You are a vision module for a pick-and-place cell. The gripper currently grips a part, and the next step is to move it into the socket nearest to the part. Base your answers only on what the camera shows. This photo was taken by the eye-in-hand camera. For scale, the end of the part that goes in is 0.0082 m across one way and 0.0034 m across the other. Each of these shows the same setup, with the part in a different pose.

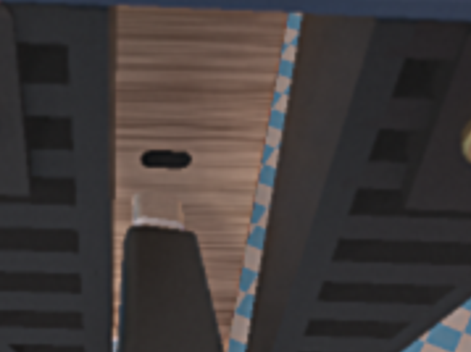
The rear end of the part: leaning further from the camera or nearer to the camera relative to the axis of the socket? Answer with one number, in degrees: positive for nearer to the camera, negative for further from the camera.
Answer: 0

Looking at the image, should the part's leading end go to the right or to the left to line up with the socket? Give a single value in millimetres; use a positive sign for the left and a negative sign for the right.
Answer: -1.9

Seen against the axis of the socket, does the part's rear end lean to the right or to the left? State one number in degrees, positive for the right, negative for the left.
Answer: 2

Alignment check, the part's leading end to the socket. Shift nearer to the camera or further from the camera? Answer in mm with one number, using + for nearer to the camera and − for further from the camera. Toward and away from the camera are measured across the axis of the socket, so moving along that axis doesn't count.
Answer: -0.7

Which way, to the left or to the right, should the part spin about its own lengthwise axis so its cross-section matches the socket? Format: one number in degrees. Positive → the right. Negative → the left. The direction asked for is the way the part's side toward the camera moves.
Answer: -12

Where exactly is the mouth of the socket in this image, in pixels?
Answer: (166, 159)

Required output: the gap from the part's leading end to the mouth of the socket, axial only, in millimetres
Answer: 10.2

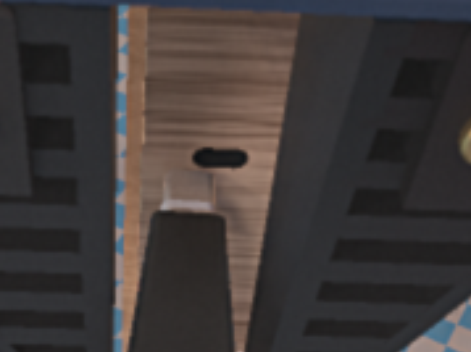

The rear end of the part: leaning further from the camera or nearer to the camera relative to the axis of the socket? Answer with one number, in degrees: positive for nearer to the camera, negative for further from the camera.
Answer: -8

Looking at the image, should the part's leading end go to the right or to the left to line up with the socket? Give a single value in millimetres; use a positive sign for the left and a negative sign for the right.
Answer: -4.8

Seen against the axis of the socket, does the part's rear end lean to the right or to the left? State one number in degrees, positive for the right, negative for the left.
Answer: -4

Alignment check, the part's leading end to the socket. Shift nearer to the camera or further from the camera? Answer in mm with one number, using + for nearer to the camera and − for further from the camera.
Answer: 2.7

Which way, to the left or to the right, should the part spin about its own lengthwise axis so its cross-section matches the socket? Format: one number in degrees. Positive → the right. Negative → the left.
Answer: 0

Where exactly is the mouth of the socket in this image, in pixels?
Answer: (220, 158)

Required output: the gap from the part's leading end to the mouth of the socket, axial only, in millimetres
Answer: 0.9

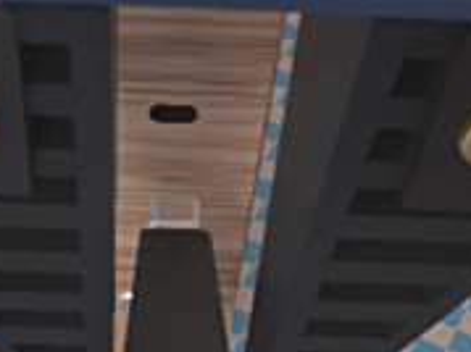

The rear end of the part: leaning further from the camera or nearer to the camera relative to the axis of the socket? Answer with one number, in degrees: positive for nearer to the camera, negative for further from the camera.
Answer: 0

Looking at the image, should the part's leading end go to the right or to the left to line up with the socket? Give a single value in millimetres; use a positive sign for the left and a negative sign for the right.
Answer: 0.0

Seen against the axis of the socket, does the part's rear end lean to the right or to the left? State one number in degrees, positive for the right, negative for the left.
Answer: 0

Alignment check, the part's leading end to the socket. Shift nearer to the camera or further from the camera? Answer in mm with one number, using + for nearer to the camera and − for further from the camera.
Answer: 0.0

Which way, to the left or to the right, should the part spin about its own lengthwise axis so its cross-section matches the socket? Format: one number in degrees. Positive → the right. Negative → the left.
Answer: 0

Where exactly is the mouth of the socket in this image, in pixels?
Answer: (173, 114)

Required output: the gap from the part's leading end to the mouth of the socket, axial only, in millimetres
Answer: 21.7

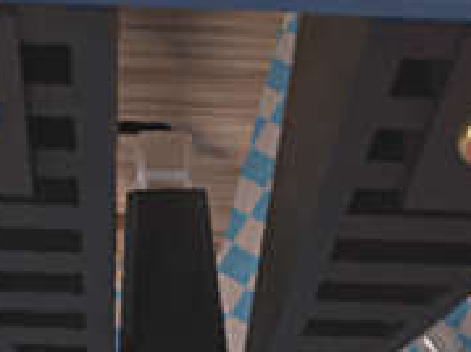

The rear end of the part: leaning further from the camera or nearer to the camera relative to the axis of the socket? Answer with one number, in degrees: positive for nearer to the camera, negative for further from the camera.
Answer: -6

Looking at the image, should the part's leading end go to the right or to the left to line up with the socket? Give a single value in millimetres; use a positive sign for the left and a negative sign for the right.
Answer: 3.2

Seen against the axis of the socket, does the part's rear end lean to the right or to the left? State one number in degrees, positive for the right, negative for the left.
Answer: 3

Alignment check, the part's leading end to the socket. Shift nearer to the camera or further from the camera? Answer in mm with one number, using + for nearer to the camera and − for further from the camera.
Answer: -1.2

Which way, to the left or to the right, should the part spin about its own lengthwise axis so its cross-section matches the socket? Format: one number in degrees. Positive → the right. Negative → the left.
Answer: 0

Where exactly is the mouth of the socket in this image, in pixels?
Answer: (141, 128)

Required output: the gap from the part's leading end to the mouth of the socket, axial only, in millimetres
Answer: 1.6

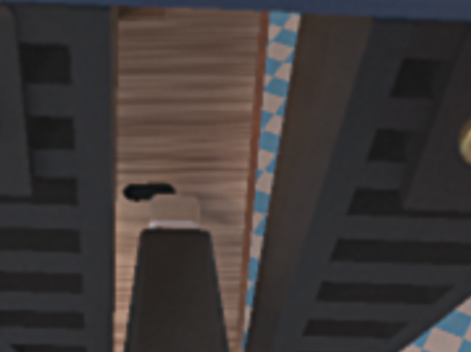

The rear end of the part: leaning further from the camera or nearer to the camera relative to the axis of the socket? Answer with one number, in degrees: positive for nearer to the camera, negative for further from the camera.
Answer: 0

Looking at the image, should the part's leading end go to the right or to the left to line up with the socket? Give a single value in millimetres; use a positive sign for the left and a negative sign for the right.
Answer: 4.2

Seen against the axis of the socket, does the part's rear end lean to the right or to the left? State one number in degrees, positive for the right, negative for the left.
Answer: 0

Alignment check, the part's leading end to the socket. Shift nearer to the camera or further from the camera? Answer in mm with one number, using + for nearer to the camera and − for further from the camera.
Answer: -0.4

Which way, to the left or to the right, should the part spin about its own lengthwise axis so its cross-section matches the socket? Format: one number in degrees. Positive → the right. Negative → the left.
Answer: -4

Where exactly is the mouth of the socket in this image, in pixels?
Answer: (149, 192)

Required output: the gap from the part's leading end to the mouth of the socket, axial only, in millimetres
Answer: 2.7

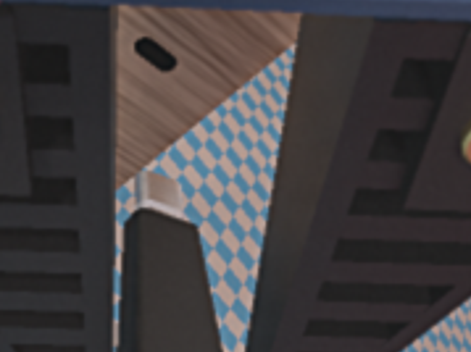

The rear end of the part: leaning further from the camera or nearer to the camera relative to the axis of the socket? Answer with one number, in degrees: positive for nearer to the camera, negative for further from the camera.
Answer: -4

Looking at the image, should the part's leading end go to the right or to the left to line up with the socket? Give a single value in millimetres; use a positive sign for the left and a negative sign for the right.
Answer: -0.3

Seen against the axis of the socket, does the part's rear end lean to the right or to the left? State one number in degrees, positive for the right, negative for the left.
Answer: 2

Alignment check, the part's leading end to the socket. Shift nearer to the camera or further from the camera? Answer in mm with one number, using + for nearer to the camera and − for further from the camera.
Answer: 1.3

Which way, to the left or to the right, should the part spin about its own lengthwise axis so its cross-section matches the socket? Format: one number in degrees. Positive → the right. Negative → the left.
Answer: 12

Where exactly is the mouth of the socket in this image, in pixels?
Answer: (155, 54)

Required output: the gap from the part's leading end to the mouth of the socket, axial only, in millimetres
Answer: 28.2

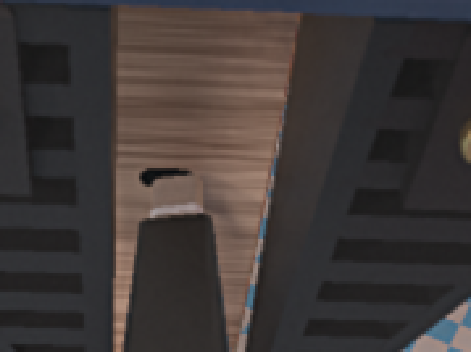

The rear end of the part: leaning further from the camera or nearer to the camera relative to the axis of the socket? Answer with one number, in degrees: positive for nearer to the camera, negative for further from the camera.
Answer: -6

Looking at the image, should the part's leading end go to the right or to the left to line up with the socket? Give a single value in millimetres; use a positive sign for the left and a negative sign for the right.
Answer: 1.6

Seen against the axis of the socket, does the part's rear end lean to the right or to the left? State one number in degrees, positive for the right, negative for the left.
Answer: -1

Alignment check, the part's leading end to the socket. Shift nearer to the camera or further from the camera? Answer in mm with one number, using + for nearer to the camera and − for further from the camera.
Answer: -0.4

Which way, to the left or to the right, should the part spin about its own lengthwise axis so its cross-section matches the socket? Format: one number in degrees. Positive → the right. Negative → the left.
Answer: 12

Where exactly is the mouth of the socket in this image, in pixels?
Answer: (167, 178)

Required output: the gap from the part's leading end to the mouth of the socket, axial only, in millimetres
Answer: 1.7

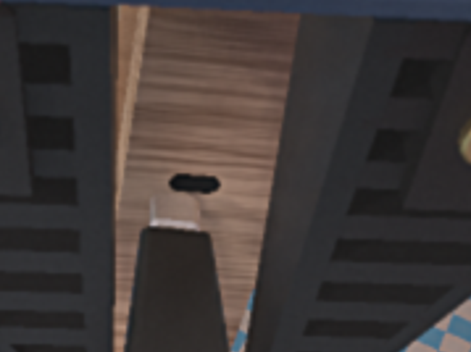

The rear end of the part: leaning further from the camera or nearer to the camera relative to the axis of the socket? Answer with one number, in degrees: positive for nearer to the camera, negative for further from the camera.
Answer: -1

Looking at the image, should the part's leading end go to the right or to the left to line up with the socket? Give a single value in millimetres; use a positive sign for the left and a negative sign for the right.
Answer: -3.7

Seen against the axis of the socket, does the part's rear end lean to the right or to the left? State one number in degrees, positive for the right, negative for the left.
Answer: -4

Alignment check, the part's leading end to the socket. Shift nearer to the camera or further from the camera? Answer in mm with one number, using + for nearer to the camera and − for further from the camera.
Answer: -1.1

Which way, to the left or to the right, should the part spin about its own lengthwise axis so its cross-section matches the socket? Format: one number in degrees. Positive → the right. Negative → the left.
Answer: 1

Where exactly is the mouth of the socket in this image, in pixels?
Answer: (194, 183)

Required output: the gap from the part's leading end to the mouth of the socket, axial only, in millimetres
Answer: 4.9
